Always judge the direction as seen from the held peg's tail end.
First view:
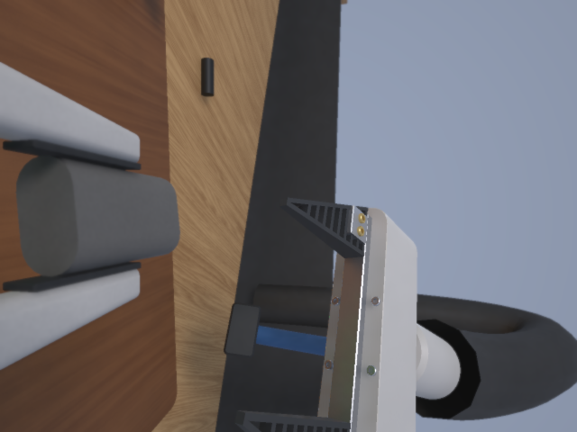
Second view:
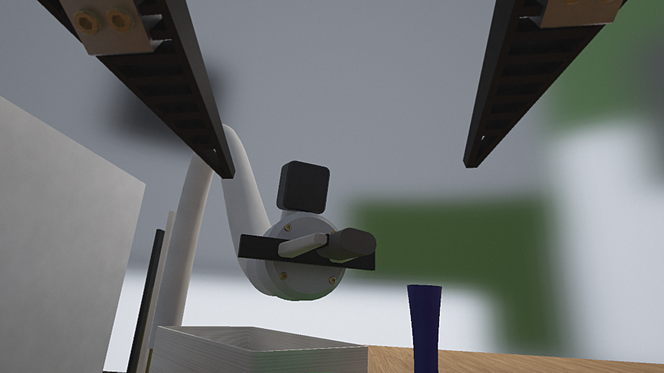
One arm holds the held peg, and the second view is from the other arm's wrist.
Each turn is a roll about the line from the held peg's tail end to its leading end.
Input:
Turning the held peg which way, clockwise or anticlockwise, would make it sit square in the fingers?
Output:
Clockwise
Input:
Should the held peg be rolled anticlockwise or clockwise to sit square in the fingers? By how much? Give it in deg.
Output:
Clockwise, 6 degrees
